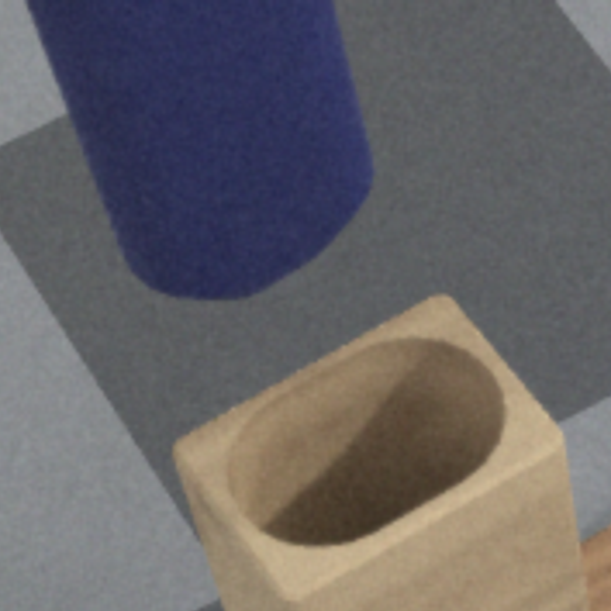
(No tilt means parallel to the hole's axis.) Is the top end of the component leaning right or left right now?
Left
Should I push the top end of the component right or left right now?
Right
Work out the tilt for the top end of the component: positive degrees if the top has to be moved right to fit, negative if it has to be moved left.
+2°
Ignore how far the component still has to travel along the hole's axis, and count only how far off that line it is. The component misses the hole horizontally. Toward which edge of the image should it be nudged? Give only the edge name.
right
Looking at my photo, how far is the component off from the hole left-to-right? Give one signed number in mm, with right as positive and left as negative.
-3.5 mm
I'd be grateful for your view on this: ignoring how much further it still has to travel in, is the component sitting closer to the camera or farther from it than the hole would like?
farther
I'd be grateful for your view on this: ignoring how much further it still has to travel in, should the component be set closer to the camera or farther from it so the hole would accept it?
closer
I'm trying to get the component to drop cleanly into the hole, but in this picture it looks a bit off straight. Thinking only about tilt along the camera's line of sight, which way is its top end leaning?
Toward the camera
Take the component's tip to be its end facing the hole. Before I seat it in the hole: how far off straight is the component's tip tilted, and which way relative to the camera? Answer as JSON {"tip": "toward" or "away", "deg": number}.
{"tip": "away", "deg": 2}
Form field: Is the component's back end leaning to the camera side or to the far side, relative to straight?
The back end leans 2° to the camera side.
